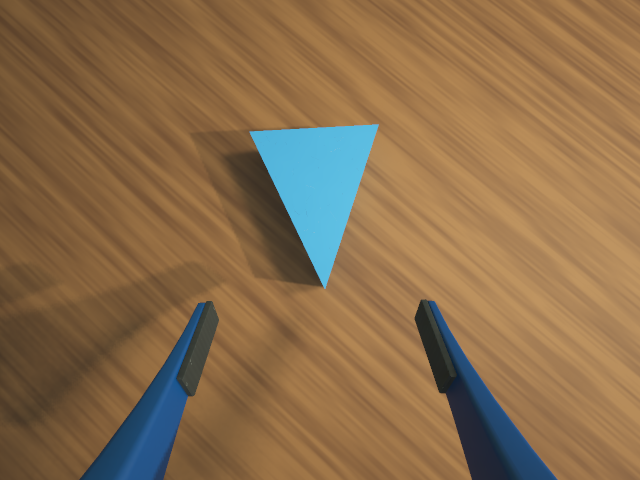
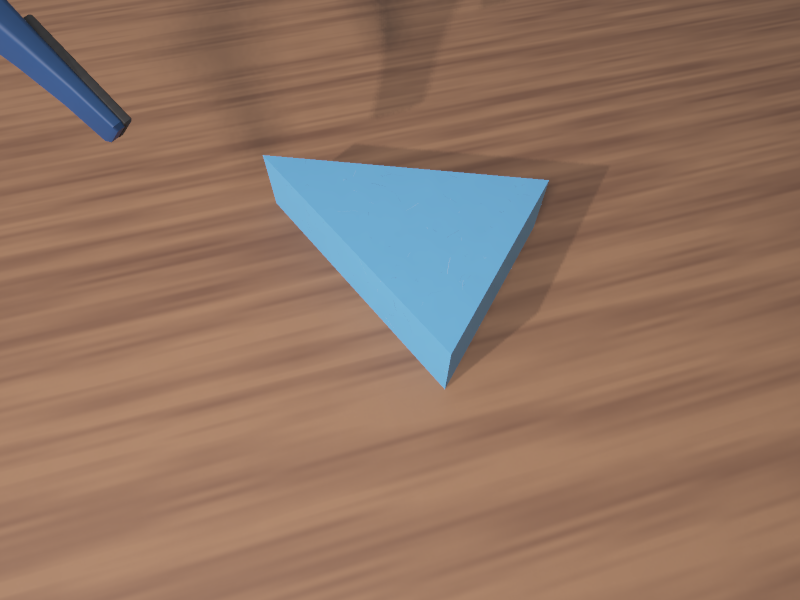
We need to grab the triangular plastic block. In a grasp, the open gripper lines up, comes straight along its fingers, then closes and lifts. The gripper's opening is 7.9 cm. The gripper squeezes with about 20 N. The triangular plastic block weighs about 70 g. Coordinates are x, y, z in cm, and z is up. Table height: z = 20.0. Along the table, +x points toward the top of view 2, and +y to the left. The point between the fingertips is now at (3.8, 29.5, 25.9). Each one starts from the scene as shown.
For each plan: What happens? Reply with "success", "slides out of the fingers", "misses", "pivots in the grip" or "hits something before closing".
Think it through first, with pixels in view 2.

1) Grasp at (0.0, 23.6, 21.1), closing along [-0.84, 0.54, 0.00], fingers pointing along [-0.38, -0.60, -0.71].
Open fingertips: (361, 341) and (485, 177)
Their height above the table: 1.1 cm
Way in: clear.
The fingers overlap it by 2.4 cm from their tips.
Width at the pads: 5.5 cm
Once gripped, the pads press on it about 20° from head-on.
Weight: about 70 g
Center of mass: (416, 244)
The pads can hold that.
Answer: success

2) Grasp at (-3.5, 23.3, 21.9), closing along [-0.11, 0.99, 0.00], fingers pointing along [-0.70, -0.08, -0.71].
Open fingertips: (304, 350) and (581, 322)
Their height above the table: 1.9 cm
Way in: clear.
The fingers overlap it by 1.3 cm from their tips.
They meet a corner or a slope.
That's too steep for friction to hold.
Answer: slides out of the fingers

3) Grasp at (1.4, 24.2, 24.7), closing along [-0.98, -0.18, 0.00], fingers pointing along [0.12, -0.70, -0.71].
Open fingertips: (388, 55) and (441, 244)
Their height above the table: 4.7 cm
Way in: clear.
Between the pads: nothing. They close 2.6 cm short of it.
Answer: misses
